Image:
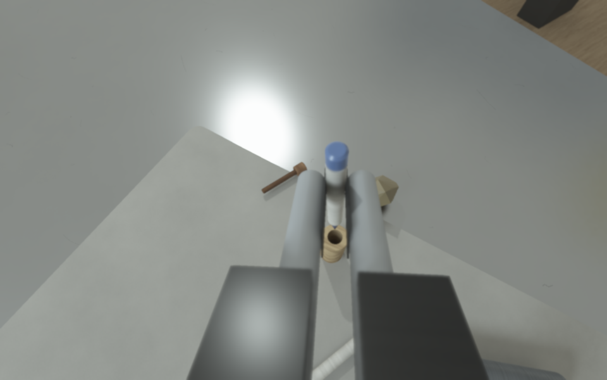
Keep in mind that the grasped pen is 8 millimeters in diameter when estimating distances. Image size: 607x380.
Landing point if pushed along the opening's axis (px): (332, 240)
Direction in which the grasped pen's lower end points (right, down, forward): [0.10, 0.42, 0.90]
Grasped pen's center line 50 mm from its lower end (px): (335, 194)
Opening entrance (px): (335, 236)
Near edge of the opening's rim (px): (333, 244)
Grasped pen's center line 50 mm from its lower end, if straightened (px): (342, 193)
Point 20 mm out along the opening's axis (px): (337, 227)
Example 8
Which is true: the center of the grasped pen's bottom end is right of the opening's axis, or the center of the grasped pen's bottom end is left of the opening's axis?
Left
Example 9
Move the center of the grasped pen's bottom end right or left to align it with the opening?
Right
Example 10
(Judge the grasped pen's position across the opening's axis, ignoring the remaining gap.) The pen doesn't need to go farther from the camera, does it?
Yes, it does.
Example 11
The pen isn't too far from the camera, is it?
No, it isn't.
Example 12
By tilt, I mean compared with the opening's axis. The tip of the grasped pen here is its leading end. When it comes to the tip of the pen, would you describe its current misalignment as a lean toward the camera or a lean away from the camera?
Away
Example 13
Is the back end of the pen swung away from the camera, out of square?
No
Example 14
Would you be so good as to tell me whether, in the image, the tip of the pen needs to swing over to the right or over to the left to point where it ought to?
It needs to swing 3° over to the left.
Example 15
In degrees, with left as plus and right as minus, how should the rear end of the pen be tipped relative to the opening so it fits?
-3°
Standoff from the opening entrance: 24.1 mm
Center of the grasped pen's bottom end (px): (334, 228)
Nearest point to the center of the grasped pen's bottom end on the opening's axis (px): (337, 225)
